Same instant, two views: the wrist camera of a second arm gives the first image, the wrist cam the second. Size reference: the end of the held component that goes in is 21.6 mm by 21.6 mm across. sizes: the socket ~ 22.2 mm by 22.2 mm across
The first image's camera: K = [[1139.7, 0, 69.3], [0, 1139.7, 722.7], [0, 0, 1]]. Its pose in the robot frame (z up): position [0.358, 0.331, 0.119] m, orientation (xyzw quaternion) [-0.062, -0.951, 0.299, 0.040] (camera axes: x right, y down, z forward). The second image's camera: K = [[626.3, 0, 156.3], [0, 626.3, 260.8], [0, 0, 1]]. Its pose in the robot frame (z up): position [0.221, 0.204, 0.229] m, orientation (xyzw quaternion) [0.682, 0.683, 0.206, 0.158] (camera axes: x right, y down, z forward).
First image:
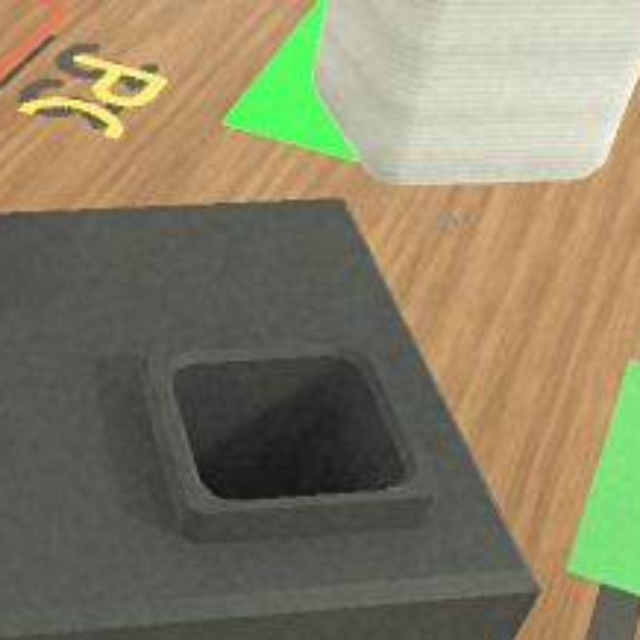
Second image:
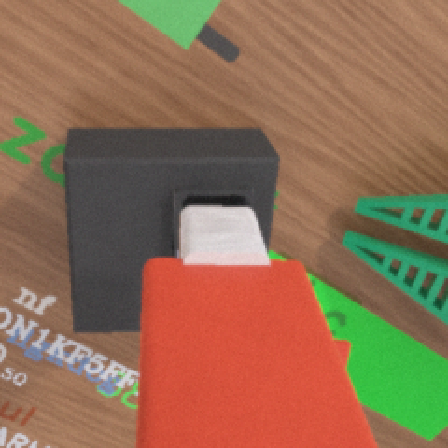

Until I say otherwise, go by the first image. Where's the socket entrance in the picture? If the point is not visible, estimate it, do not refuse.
[286, 417]

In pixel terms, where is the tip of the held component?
[449, 128]

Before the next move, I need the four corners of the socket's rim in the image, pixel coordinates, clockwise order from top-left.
[166, 358], [356, 346], [417, 481], [208, 496]

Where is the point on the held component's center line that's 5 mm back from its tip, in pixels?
[466, 69]

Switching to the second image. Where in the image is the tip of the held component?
[215, 238]

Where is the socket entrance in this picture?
[213, 226]

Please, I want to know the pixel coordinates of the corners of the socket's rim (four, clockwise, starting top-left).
[182, 197], [247, 196], [242, 254], [179, 255]

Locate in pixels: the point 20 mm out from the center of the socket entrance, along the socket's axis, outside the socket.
[222, 254]

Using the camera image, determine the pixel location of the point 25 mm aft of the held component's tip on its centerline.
[223, 282]

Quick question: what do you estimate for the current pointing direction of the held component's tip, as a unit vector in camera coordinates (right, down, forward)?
[0.00, -0.49, 0.87]

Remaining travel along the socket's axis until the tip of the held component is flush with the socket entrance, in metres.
0.0287 m

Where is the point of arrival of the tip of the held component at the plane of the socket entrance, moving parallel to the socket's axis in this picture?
[203, 198]

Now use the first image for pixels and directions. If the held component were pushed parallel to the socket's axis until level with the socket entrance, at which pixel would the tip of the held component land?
[368, 386]

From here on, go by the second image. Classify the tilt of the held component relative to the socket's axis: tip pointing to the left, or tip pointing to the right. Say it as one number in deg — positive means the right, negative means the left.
4

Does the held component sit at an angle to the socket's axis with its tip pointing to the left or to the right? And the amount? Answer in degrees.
4° right

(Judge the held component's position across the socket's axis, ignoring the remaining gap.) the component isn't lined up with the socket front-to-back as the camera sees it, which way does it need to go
back, away from the camera

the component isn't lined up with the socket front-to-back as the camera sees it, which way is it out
forward, toward the camera

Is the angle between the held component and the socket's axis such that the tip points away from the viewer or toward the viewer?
Away

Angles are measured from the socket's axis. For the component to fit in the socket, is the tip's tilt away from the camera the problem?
Yes
